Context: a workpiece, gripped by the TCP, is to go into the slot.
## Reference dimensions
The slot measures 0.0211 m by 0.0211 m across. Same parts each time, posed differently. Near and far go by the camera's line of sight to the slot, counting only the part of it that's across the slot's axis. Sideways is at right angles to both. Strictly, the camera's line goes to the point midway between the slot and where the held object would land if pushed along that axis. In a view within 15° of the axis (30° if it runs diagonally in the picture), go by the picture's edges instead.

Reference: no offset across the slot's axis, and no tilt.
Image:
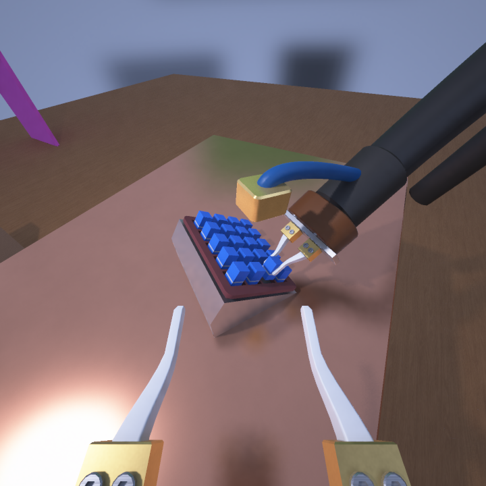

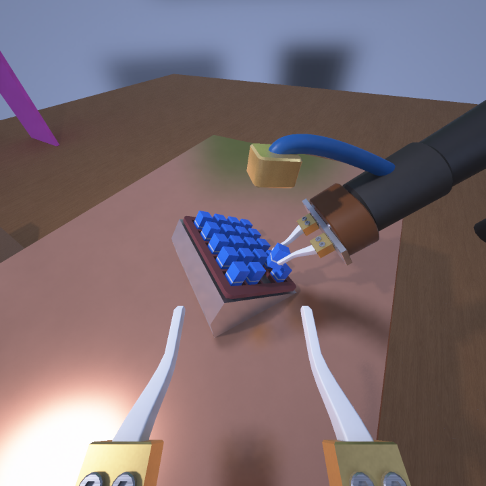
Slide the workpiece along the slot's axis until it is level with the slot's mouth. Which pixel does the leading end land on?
[263, 277]

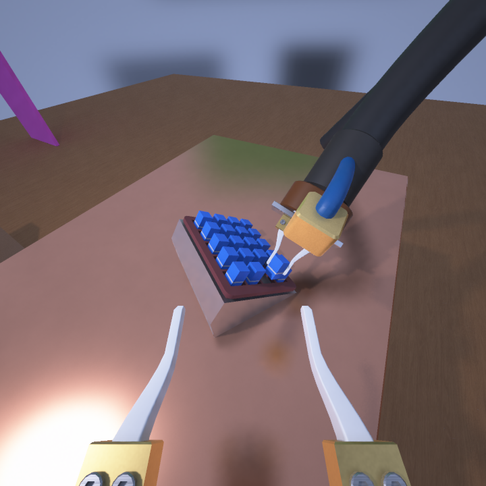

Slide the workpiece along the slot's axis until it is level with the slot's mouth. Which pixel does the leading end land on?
[267, 279]

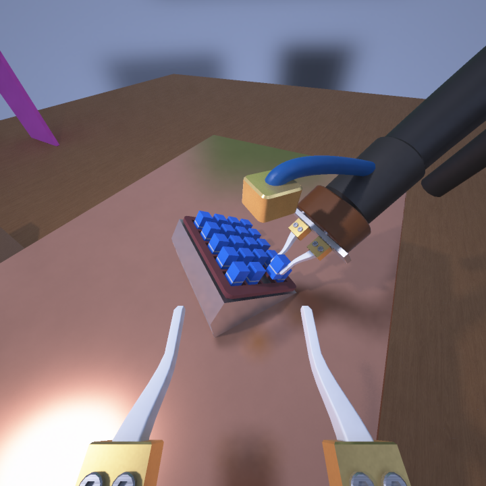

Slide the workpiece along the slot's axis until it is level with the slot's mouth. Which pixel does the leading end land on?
[268, 281]

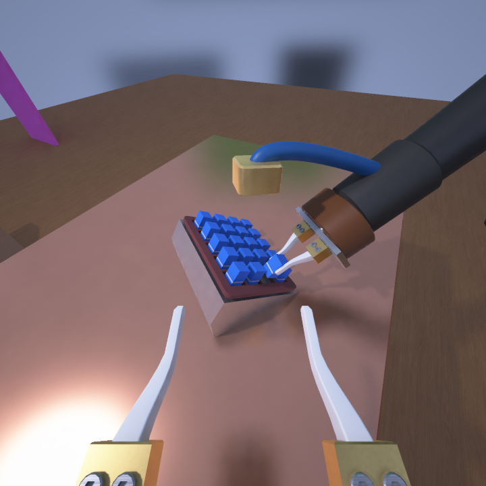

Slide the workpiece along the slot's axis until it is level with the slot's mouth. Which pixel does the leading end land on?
[263, 280]

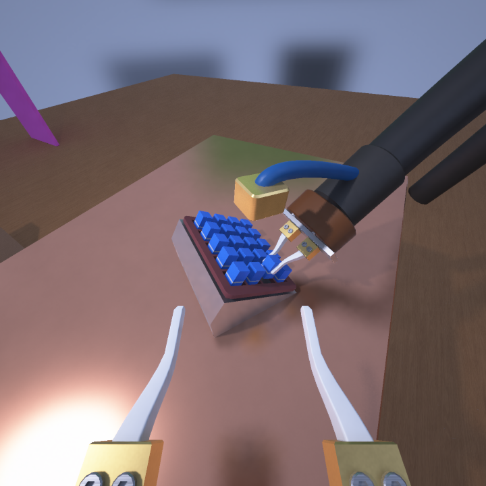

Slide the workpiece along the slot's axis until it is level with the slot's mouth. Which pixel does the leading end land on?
[263, 275]
